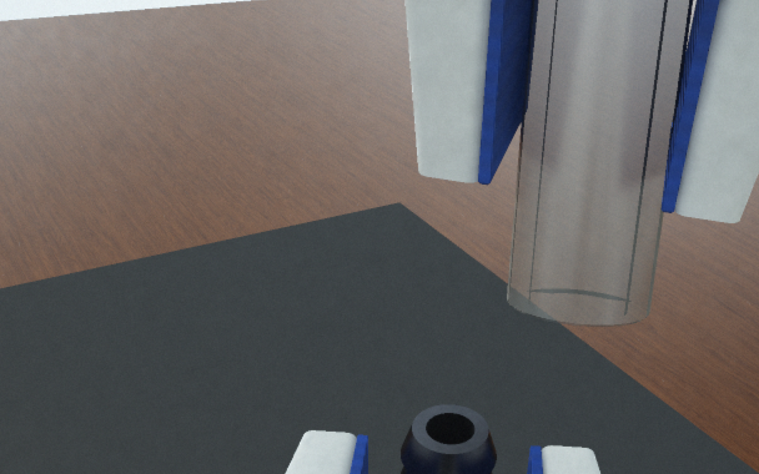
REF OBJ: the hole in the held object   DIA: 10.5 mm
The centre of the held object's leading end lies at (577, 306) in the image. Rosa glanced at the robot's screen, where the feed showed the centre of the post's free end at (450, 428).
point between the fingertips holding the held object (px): (587, 156)
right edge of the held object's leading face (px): (649, 312)
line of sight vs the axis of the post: 50°
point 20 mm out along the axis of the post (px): (461, 257)
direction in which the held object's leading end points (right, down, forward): [-0.07, 0.94, 0.33]
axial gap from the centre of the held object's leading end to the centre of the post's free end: 0.90 cm
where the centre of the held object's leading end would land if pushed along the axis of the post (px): (566, 374)
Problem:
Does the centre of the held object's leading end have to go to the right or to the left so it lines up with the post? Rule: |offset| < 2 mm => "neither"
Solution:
left
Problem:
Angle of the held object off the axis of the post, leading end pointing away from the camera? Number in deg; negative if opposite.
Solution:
-16
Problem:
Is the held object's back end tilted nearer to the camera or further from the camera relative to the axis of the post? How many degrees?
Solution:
further, 16°
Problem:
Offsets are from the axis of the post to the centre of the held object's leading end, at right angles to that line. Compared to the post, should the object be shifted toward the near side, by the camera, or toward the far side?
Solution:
Toward the near side, 11.8 mm.
